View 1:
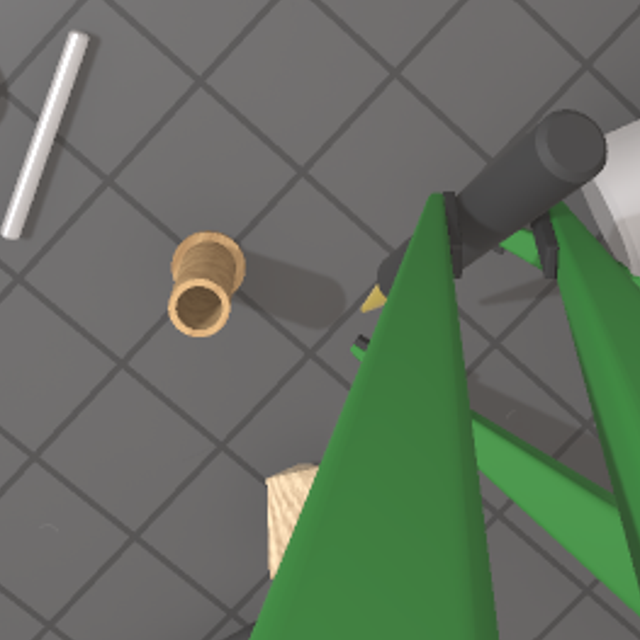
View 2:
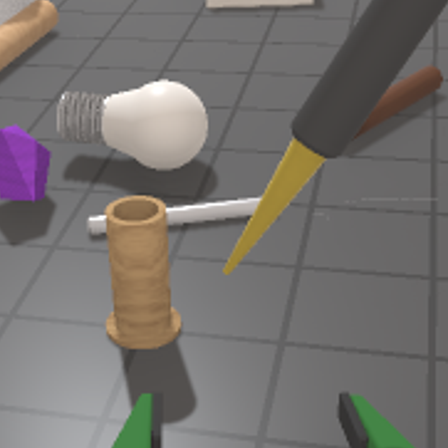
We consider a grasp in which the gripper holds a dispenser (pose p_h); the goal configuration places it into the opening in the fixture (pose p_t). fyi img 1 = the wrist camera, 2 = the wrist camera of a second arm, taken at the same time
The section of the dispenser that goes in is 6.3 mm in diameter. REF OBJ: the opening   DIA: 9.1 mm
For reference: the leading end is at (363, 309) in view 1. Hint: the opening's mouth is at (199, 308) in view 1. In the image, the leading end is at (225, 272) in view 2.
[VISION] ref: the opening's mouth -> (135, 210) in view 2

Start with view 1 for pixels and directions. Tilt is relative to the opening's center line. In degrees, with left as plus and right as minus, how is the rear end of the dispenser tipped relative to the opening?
-11°

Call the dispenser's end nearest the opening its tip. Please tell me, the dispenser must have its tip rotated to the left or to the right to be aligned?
To the right.

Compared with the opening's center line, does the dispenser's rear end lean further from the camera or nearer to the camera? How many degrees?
31° nearer

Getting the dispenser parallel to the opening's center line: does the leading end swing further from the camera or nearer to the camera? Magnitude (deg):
31° nearer
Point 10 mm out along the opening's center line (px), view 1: (195, 325)
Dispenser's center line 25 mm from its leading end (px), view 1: (399, 281)
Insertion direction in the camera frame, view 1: [-0.06, -0.17, 0.98]
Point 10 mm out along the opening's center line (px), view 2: (132, 163)
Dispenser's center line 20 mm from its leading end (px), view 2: (291, 175)
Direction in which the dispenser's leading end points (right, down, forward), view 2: [-0.48, 0.75, 0.46]
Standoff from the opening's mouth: 3 mm
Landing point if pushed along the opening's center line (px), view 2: (225, 285)
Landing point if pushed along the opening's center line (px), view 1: (363, 305)

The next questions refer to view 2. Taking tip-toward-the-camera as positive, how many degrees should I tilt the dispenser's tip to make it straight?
-5 degrees
